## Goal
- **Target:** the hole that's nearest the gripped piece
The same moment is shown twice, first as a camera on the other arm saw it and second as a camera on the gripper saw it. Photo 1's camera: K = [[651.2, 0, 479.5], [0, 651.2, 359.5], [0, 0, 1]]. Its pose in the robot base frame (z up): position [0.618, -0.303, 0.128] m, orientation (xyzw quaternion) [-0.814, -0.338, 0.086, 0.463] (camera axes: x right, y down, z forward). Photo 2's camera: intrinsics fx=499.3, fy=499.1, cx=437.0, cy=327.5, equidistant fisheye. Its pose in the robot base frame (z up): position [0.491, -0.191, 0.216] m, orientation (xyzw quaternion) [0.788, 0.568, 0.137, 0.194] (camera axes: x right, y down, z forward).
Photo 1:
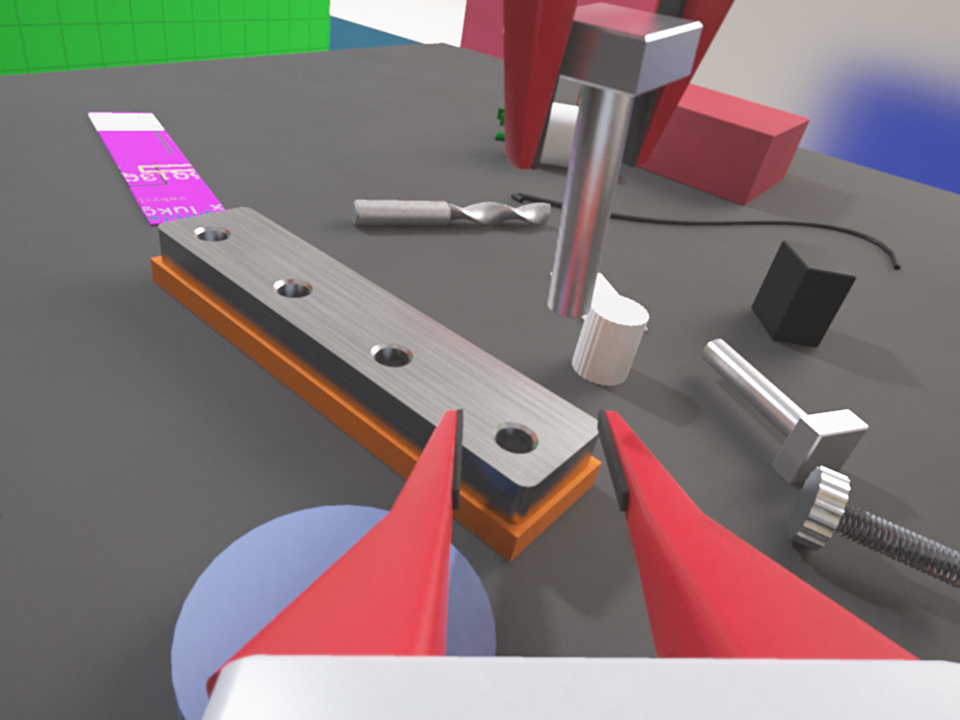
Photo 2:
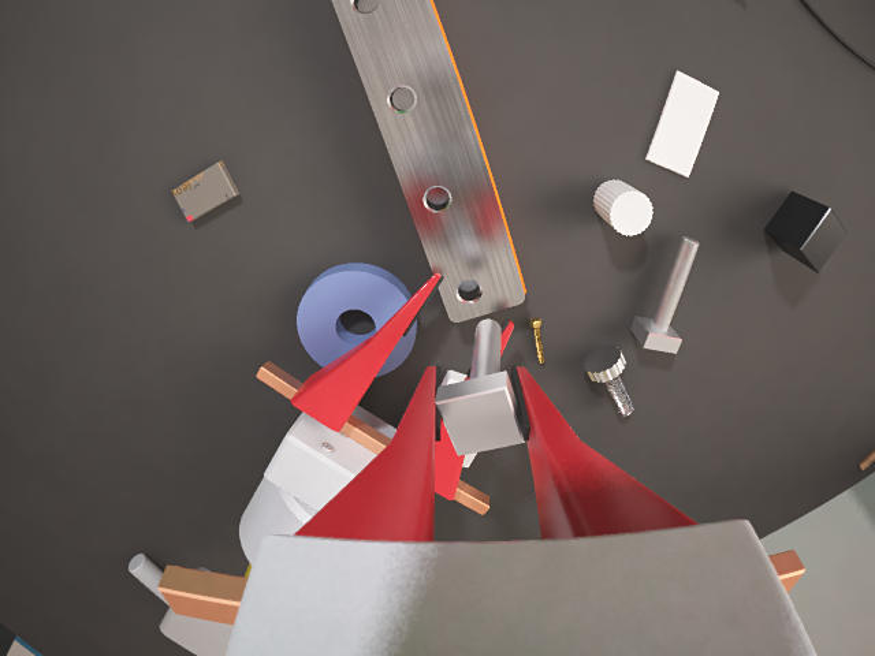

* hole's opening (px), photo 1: [515, 437]
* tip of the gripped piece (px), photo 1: [568, 307]
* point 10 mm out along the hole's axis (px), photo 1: [525, 402]
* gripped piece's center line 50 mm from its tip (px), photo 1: [619, 25]
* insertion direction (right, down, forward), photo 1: [-0.17, 0.81, 0.56]
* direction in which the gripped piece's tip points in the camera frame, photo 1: [-0.07, 0.79, 0.61]
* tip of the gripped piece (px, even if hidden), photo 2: [488, 329]
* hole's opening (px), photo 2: [469, 291]
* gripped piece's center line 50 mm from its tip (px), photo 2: [481, 421]
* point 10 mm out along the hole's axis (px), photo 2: [470, 302]
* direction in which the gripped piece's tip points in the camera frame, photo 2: [0.12, -0.45, 0.88]
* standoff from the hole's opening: 32.4 mm
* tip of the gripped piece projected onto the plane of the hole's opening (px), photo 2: [481, 291]
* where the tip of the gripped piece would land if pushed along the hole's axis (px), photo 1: [532, 432]

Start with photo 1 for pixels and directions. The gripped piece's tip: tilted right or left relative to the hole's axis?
right

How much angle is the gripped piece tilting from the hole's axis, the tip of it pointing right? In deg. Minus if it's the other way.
5

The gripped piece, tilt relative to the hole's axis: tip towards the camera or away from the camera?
away

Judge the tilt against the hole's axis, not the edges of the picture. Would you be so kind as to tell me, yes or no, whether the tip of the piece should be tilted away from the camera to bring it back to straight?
No

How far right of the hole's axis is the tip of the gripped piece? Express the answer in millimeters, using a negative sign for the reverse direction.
3.3

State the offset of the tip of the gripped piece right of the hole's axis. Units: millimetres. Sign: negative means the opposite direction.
3.3

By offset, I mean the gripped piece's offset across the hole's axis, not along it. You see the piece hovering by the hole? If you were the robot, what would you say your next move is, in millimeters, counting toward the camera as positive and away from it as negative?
+3.5 mm

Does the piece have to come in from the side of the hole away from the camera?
Yes

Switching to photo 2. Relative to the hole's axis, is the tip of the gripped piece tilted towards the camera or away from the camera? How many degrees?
away, 1 degree

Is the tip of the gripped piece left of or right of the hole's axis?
right
